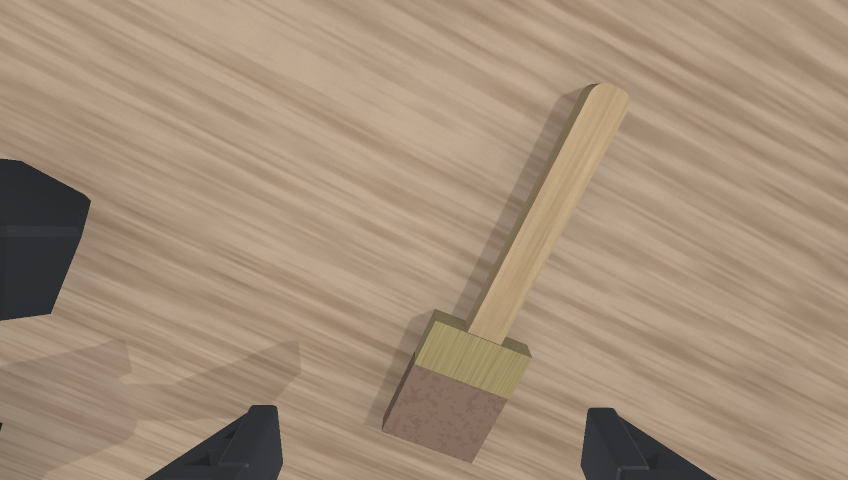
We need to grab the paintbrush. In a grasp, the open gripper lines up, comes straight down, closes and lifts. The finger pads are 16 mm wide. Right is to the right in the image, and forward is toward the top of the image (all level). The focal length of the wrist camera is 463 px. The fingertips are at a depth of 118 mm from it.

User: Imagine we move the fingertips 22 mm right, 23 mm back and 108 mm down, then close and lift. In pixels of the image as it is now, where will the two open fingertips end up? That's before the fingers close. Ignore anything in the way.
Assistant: (394, 319) and (551, 320)

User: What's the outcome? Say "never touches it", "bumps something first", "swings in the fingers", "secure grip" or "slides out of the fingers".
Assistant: secure grip
